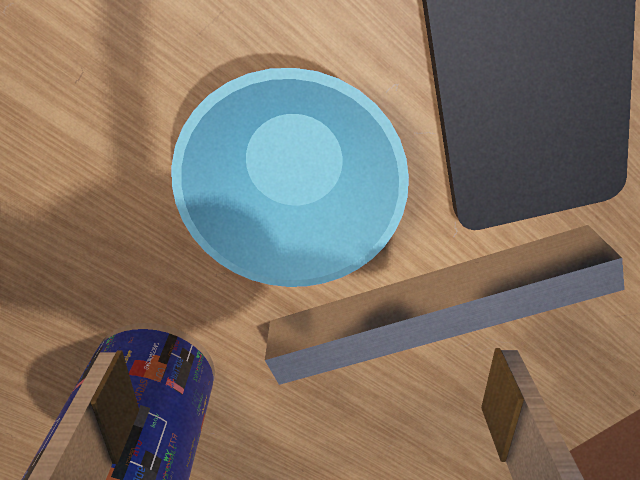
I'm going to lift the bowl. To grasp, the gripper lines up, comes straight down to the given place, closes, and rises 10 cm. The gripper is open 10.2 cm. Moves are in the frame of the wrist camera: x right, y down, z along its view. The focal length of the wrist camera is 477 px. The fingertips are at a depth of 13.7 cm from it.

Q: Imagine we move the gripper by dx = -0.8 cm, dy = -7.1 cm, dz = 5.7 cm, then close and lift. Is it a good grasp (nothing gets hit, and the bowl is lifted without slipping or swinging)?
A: Yes
